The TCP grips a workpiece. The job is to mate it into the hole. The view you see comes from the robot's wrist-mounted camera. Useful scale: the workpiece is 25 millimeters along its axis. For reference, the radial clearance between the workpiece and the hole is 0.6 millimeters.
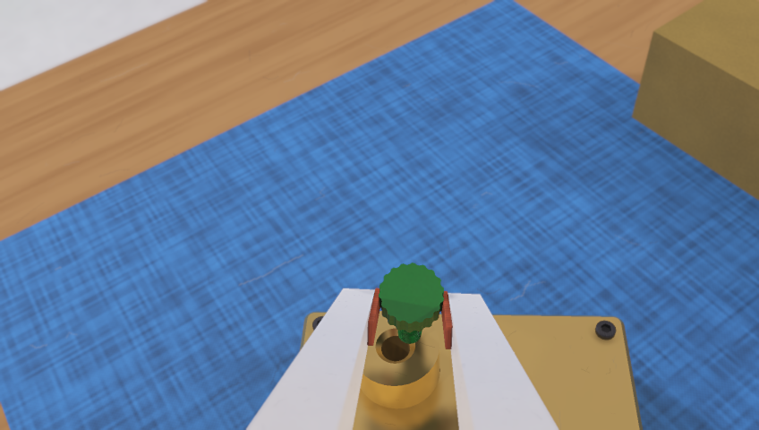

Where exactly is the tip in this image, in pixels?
(409, 332)
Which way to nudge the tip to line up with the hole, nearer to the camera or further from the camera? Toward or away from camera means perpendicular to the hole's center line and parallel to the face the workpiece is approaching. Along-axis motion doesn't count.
Nearer
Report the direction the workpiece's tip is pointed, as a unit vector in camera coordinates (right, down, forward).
[0.02, 0.50, 0.87]
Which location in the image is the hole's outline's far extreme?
(394, 333)
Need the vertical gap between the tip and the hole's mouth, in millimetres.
1 mm
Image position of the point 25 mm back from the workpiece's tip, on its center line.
(411, 292)
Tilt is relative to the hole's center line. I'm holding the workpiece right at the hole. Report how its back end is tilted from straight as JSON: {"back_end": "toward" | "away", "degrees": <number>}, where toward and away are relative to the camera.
{"back_end": "toward", "degrees": 11}
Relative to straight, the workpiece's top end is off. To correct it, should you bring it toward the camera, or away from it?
away
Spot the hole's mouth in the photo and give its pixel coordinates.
(395, 345)
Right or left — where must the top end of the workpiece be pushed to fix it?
It must be pushed to the left.
